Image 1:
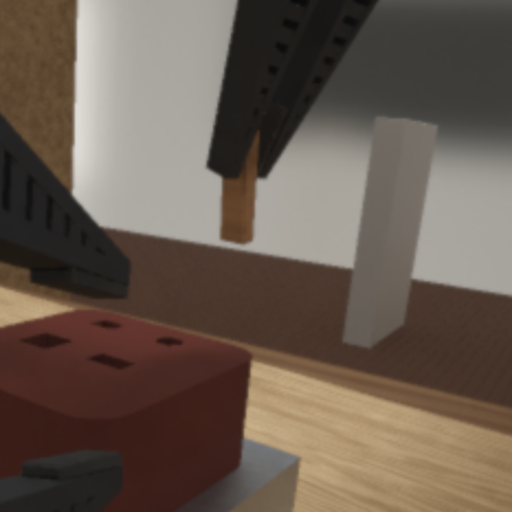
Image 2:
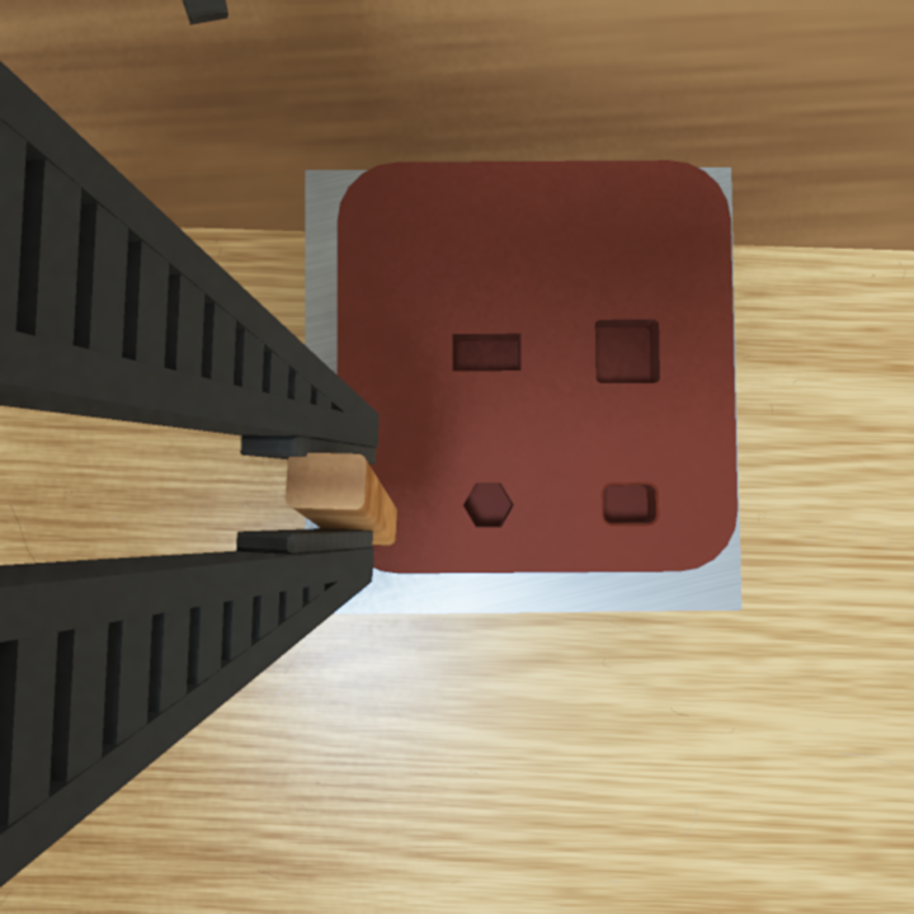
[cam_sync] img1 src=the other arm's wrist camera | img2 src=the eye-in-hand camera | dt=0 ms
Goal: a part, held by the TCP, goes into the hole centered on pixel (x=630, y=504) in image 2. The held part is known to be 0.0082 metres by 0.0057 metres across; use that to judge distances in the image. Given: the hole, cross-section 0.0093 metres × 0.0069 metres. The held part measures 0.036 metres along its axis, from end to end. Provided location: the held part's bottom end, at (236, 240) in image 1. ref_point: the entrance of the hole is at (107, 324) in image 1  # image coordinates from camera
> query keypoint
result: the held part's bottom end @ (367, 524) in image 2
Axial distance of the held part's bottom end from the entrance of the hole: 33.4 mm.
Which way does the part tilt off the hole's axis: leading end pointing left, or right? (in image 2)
Right
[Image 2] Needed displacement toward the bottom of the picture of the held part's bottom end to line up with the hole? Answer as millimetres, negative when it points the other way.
-2.7
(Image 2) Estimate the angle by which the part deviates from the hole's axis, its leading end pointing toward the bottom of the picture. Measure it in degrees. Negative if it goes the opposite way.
8
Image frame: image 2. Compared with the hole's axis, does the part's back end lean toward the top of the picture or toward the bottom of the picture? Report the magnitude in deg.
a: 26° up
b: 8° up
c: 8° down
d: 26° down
b
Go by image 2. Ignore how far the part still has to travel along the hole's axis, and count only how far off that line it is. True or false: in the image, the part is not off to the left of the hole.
False
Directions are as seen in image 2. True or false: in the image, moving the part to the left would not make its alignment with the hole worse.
False
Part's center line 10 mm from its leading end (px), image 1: (238, 204)
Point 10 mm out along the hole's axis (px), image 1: (108, 293)
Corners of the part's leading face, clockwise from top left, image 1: (218, 239), (230, 235), (254, 240), (243, 245)
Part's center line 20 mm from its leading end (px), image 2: (347, 503)
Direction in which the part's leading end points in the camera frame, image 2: [0.03, 0.20, 0.98]
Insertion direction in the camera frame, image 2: [0.00, 0.05, 1.00]
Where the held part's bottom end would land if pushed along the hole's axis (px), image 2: (383, 519)
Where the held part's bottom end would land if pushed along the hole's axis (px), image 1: (225, 354)
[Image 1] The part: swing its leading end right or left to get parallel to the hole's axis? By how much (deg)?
3° left
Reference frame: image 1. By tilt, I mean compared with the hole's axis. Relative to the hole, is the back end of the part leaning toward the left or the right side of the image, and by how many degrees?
Toward the left side, 3 degrees
